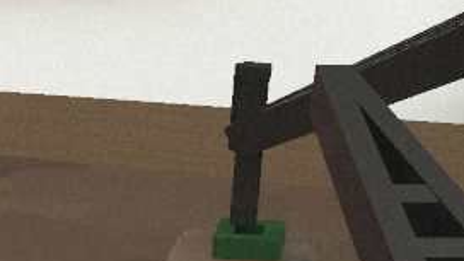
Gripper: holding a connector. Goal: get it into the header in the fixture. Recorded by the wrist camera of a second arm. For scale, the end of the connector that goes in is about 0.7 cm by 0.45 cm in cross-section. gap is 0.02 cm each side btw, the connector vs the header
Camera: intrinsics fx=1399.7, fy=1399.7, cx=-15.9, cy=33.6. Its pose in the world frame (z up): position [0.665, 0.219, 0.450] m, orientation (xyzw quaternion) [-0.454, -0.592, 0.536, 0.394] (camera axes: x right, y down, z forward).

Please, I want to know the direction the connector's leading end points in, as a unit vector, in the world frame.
[0.04, -0.08, -1.00]

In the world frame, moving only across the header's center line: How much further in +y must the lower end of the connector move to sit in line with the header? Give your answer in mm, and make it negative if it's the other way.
1.4

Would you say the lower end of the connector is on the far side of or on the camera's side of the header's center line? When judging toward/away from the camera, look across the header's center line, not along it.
Far side

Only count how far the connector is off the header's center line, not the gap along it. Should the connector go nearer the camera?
Yes

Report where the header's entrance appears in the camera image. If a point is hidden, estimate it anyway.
(249, 228)

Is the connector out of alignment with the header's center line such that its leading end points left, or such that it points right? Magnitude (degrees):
5 deg left

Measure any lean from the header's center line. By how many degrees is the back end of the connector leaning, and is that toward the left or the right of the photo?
5°, toward the right.

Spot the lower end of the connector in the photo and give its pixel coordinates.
(243, 222)

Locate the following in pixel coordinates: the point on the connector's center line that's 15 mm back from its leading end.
(250, 137)

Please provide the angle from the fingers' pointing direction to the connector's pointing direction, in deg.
60

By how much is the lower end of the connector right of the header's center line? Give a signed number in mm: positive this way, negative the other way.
-1.1

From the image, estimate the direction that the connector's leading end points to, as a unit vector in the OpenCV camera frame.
[-0.07, 0.99, 0.10]

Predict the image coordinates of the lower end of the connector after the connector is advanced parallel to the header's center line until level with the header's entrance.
(243, 224)

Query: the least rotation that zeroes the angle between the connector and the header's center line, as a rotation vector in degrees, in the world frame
[5, 2, 0]

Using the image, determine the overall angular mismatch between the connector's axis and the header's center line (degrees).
5
